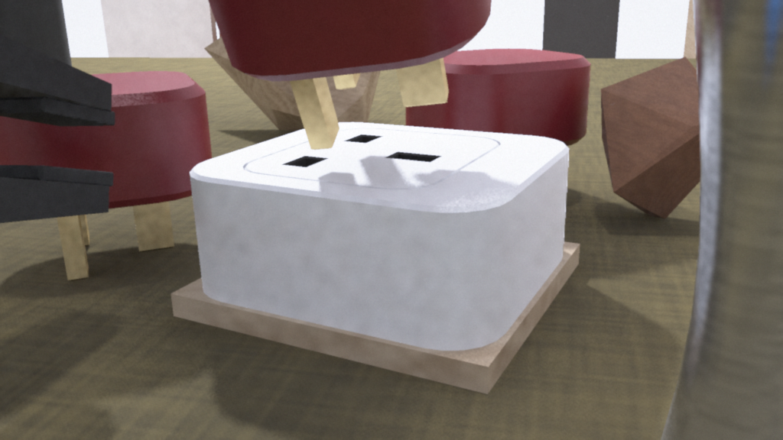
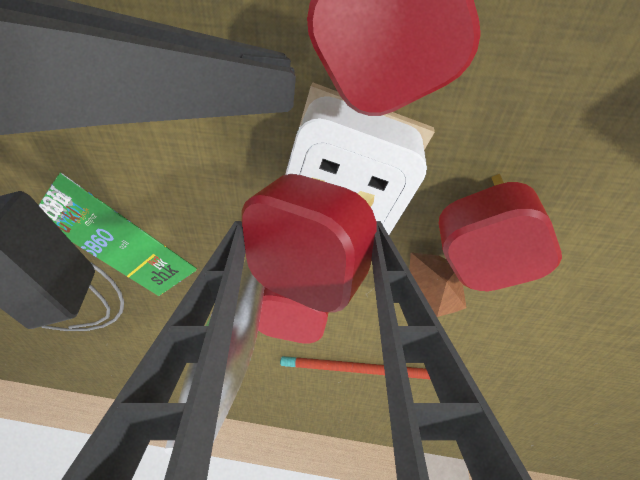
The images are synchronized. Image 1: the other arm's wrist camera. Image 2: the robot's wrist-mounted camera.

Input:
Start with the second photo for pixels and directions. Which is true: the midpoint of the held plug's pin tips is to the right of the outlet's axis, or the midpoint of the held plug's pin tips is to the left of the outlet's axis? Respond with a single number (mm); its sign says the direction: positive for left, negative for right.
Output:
1.2
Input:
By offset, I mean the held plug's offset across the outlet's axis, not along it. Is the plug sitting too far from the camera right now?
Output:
Yes
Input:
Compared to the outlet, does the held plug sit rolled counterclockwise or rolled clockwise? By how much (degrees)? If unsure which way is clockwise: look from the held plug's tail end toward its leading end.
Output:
Counterclockwise, 16.9°
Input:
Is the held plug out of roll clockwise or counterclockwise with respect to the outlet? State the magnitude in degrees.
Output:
Counterclockwise, 16.9°
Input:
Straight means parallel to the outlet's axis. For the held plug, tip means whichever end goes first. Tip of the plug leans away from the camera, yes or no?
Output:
Yes
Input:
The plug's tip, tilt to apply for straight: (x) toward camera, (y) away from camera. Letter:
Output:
x
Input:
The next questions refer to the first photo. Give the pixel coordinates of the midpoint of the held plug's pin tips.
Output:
[387, 104]
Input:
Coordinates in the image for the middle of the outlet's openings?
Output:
[378, 153]
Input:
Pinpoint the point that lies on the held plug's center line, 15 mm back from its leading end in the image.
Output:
[370, 29]
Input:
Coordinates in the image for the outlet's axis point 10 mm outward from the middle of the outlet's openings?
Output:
[377, 101]
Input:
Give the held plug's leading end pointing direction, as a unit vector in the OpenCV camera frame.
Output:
[0.19, 0.78, 0.60]
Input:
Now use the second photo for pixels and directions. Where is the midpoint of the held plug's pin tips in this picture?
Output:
[340, 209]
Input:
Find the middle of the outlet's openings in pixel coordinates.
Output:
[346, 192]
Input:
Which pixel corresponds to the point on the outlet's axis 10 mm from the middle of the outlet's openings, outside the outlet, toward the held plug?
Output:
[344, 205]
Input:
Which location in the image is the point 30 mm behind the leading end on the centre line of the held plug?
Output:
[305, 246]
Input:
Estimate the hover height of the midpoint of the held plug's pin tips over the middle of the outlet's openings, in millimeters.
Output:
9.6 mm
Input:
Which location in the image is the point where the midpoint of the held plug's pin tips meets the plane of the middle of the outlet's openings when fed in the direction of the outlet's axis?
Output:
[342, 196]
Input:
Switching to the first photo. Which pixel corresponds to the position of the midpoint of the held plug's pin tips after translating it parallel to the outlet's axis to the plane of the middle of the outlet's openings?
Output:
[388, 155]
